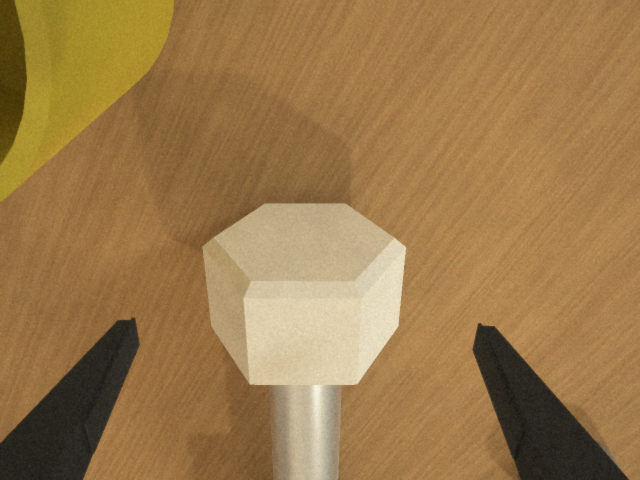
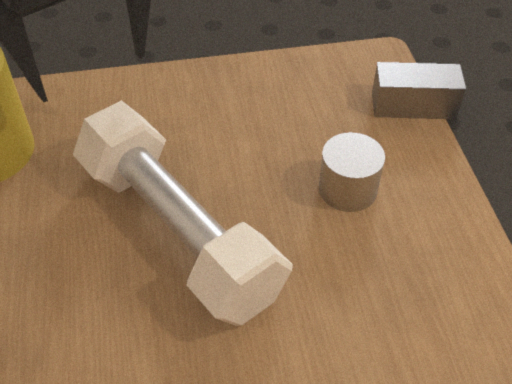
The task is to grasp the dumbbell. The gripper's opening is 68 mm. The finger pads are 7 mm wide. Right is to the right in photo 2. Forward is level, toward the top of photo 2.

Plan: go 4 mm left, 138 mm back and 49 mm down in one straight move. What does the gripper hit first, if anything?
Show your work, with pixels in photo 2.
Path of the gripper's tip: [93, 77] to [63, 299]
Height above the table: 72 mm to 23 mm
Nothing is in the way.
Answer: Nothing
